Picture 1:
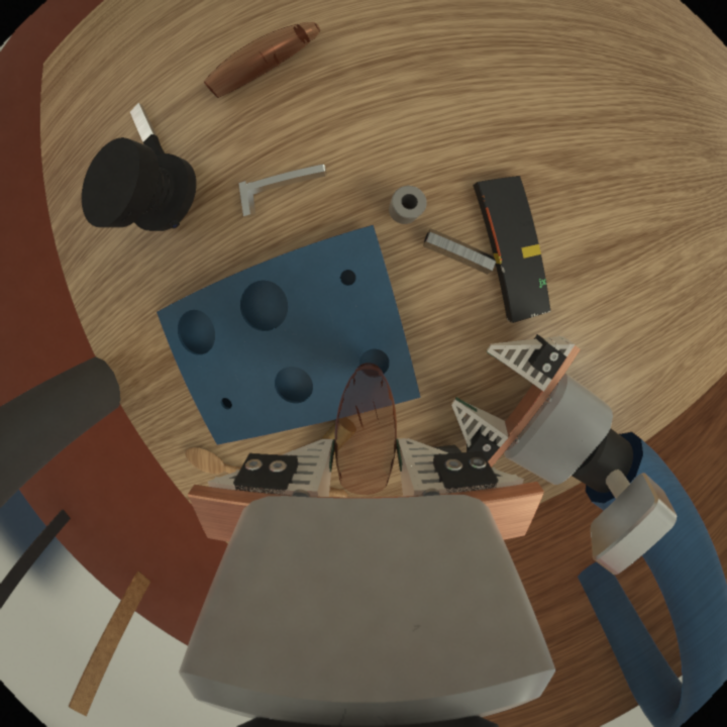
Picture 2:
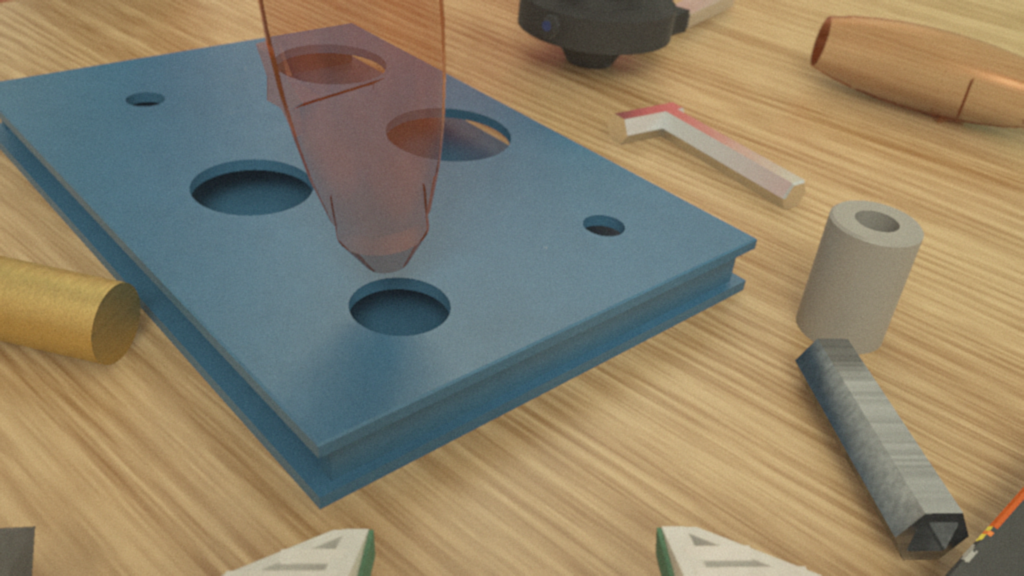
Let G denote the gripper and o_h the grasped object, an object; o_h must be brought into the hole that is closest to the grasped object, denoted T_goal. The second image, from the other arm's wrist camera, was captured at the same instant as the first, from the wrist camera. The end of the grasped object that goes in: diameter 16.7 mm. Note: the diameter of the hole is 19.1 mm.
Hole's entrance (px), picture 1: (374, 363)
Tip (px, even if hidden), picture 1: (368, 370)
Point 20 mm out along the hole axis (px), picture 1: (374, 375)
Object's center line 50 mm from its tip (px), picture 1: (366, 421)
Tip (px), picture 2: (387, 260)
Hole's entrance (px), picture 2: (400, 305)
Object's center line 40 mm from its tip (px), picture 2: (359, 53)
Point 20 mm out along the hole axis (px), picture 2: (403, 212)
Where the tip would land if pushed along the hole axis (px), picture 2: (386, 296)
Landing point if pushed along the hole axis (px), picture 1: (368, 365)
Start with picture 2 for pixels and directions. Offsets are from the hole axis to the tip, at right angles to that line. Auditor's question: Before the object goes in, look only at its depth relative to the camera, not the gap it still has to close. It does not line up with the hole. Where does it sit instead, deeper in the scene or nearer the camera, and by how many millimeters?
Deeper in the scene, 2.8 mm
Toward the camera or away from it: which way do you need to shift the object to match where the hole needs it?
Toward
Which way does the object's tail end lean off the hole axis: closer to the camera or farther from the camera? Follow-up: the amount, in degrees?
Closer, 1.8°
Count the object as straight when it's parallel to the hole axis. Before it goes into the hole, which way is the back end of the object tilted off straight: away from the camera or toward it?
The back end is tilted 1.8° toward the camera.
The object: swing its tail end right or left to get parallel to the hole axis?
Right
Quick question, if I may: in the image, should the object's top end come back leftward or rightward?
It should come back 7.4° rightward.
